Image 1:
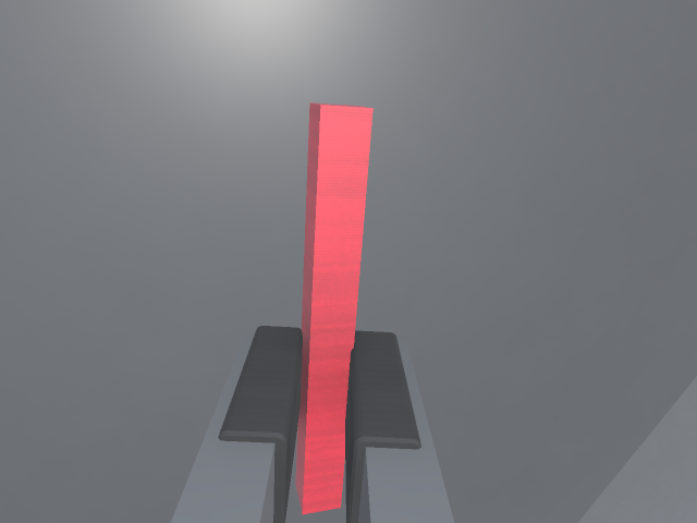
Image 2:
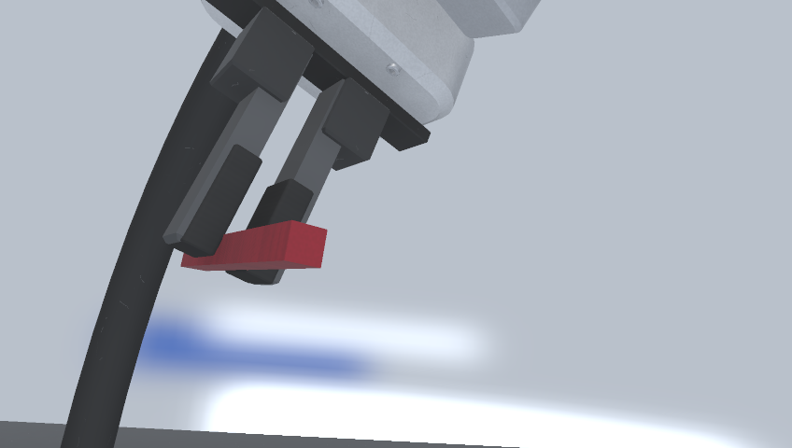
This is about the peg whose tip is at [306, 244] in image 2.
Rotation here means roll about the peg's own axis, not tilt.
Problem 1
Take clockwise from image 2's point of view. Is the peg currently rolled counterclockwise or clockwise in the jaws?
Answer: Counterclockwise

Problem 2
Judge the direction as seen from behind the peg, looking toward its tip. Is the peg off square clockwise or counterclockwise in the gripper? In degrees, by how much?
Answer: Clockwise, 15°

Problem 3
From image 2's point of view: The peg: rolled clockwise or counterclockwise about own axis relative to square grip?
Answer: Counterclockwise
